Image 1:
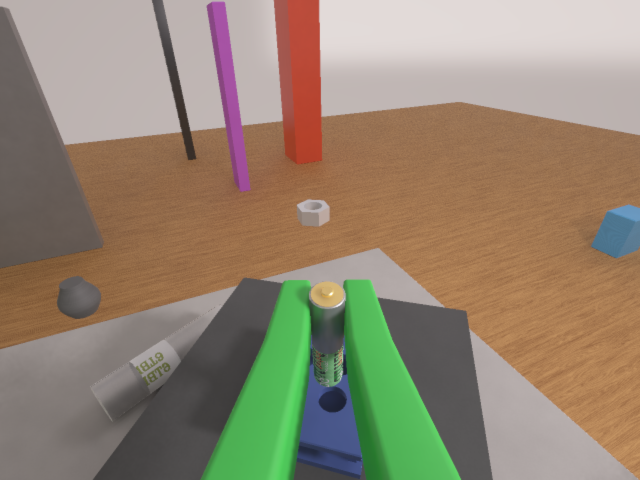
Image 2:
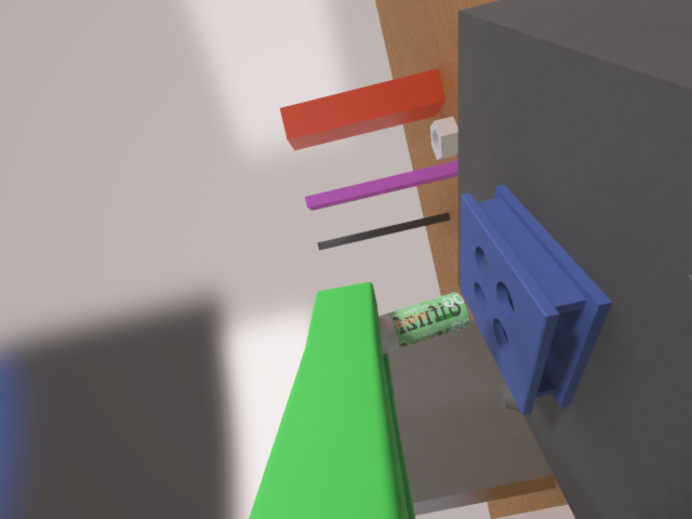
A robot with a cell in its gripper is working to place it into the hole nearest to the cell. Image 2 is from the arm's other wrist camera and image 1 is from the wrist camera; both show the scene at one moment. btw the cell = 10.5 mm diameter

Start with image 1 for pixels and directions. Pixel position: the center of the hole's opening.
(332, 398)

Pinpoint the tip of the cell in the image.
(328, 373)

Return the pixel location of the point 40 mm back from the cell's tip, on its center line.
(327, 302)

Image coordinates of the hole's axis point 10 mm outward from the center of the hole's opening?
(332, 382)

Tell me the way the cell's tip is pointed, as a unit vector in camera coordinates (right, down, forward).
[0.02, 0.77, 0.63]

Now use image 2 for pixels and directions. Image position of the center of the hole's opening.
(504, 300)

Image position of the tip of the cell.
(461, 308)

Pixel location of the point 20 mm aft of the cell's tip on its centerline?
(397, 329)

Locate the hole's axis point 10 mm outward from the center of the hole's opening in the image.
(469, 307)

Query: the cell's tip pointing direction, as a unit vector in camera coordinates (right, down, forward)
[0.95, -0.28, 0.09]

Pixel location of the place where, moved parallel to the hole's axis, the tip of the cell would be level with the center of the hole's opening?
(501, 300)

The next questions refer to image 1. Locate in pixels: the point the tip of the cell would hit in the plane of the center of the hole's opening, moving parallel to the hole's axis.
(328, 393)

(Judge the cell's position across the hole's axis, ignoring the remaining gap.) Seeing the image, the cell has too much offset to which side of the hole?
The left

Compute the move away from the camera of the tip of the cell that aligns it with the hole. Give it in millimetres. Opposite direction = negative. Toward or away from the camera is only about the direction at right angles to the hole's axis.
-2.3

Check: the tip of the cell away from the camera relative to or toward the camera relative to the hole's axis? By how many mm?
away, 2.3 mm

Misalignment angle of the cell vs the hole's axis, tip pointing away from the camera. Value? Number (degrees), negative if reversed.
8.5

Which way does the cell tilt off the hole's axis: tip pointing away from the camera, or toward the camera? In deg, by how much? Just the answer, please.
away, 8.5 deg
